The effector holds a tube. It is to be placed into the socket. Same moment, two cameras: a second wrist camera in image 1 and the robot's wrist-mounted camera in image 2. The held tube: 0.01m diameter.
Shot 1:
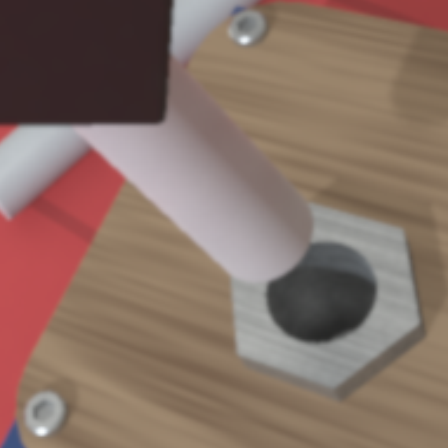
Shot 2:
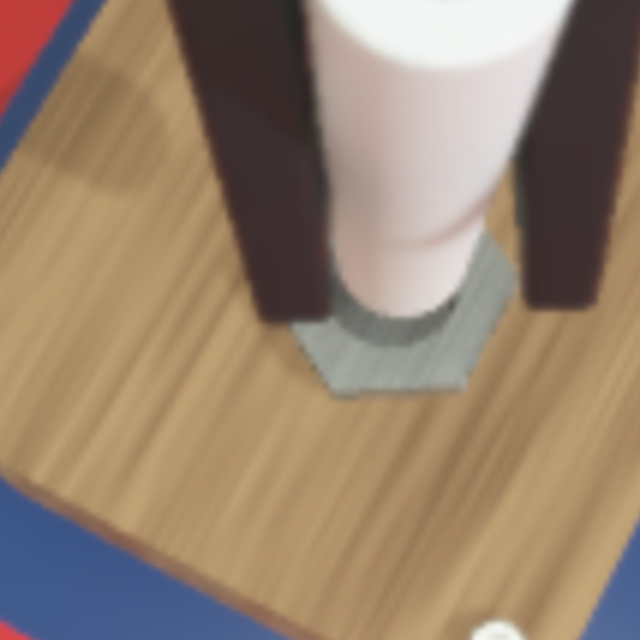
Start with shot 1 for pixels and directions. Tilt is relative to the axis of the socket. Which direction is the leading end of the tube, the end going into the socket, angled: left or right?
right
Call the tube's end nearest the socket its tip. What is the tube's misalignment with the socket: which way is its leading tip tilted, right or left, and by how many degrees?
Right, 10 degrees
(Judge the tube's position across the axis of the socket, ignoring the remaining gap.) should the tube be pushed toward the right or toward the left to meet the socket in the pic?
toward the right
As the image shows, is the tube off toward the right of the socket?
No
